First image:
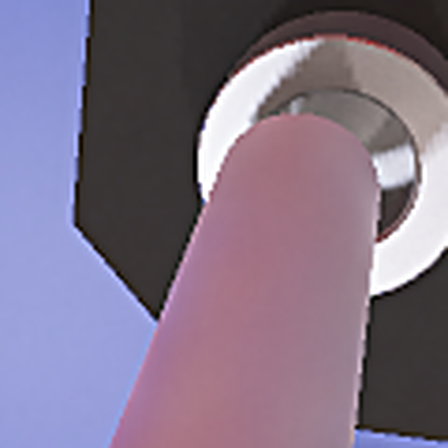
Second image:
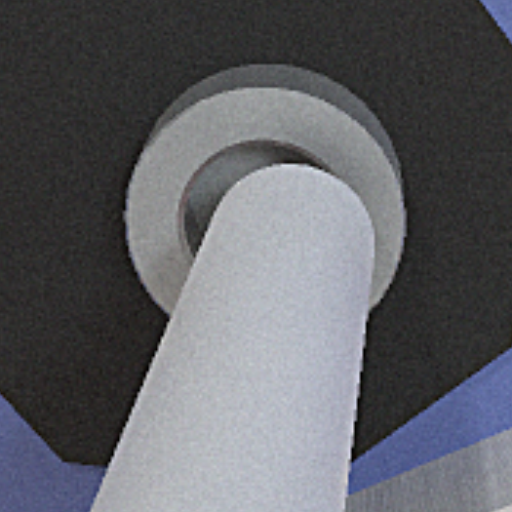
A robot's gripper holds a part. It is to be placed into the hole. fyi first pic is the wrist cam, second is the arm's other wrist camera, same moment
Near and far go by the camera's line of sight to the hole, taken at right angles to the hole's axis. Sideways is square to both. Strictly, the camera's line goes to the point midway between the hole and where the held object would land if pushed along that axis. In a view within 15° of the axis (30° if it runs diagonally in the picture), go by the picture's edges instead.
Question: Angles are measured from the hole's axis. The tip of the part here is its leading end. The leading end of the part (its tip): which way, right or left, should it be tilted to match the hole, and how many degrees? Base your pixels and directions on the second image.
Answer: Left, 2°
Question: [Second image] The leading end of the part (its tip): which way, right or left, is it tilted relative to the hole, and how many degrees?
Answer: Right, 2°
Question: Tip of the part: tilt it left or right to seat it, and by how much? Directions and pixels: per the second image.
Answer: Left by 2°
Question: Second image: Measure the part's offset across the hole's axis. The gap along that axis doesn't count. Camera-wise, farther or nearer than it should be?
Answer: Nearer
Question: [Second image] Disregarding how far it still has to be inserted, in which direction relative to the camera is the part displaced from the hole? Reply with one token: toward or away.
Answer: toward
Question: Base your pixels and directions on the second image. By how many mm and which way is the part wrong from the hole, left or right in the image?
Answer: 4 mm right
